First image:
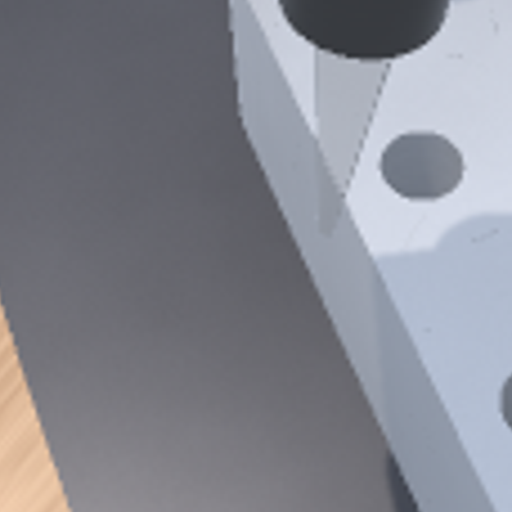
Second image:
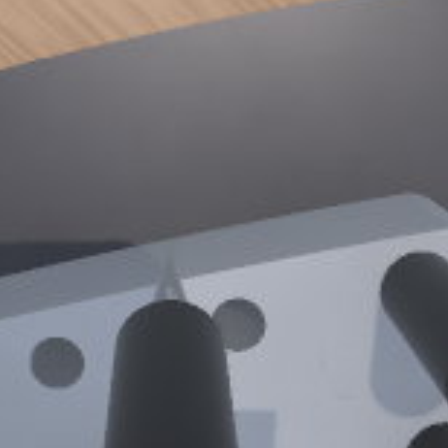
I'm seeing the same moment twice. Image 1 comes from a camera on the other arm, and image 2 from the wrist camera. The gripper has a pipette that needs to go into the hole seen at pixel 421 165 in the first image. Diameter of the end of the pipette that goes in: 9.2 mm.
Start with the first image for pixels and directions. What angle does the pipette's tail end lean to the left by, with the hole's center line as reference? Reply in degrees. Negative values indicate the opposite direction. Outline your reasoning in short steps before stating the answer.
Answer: Tip at (325, 229)
30 mm back along its center line: (351, 65)
If it were straight, that would be at (322, 69)
The difference has a component of 28.5 px to the right
At about 10.04 px/mm, that's 28.5 / 10.04 = 2.8 mm
Its tail end leans asin(2.8 / 30) = 5° that way, so its tip points to the left
Final answer: -5
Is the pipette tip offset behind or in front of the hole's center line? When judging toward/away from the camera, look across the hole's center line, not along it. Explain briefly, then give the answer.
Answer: The first image: tip at (325, 229), hole at (421, 165)
The second image: tip at (169, 262), hole at (237, 325)
Let g be the gap along the axis, d the offset away from the first image's camera, and s the offset to the right in the first image
s ≈ -11.5 mm
In the first image it looks -8.3 mm out along the axis: 0.57 g + 0.82 d + 0.05 s = -8.3
In the second image it looks -9.7 mm across the axis (right is positive): 0.91 d - 0.42 s = -9.7
Solving: g = 9.4 mm, d = -16.0 mm
Final answer: in front
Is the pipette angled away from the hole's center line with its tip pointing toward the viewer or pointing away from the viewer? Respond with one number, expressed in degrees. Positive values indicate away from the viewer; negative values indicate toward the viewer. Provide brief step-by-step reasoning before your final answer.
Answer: If it were straight, the pipette would be seen about 32° from end-on
It's seen about 33° from end-on
Its tail end leans 33 - 32 = 1° away from the viewer, so its tip points toward the viewer
Final answer: -1
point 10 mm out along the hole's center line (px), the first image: (425, 119)
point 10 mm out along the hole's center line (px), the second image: (241, 340)
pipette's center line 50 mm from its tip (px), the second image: (170, 378)
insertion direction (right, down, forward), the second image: [0.00, -0.43, 0.91]
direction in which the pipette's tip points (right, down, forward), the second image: [0.00, -0.51, 0.86]
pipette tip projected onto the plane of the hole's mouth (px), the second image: (169, 251)
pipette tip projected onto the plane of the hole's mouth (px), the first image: (326, 269)
